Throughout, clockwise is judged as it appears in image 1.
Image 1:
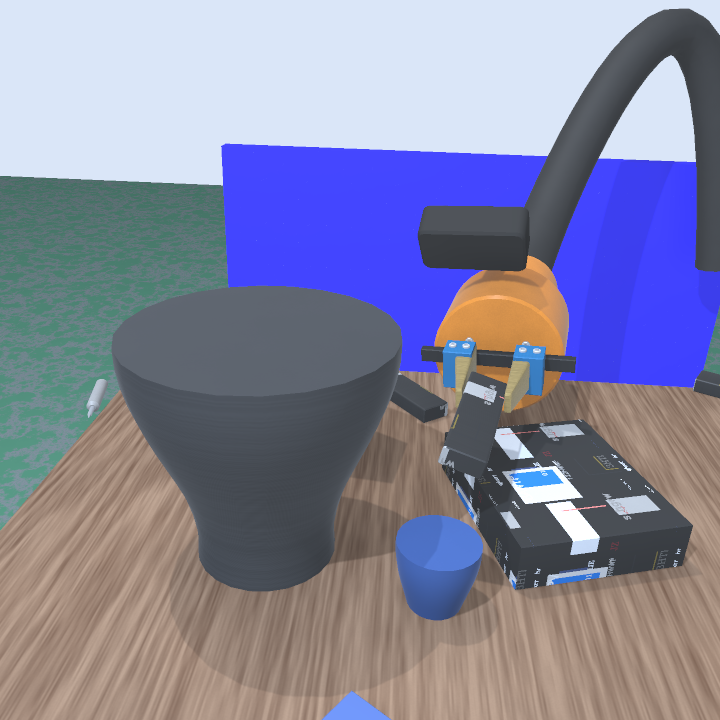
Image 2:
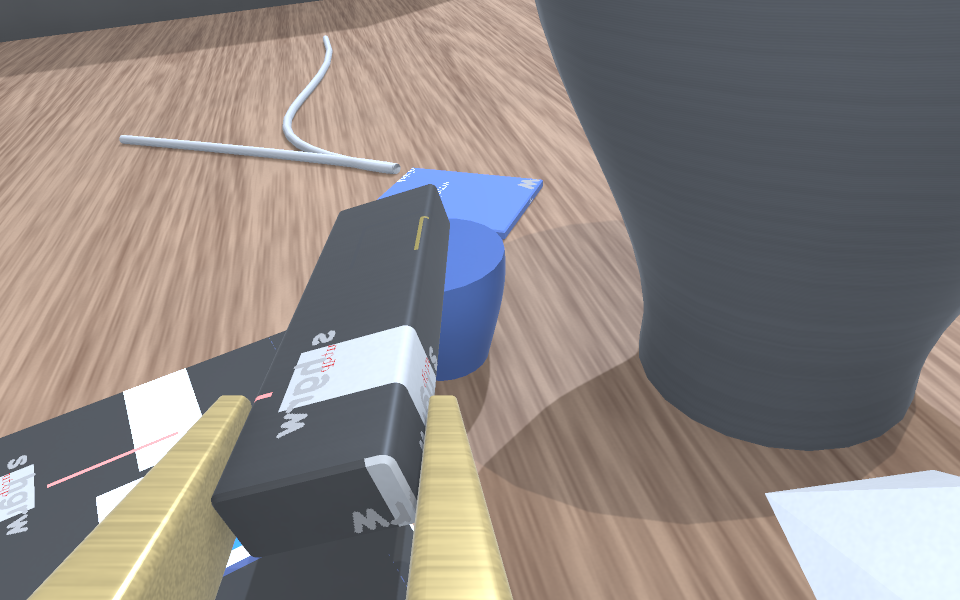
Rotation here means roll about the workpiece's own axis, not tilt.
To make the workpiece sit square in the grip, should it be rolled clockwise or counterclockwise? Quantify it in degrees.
counterclockwise, 18°

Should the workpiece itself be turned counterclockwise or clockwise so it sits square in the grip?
counterclockwise
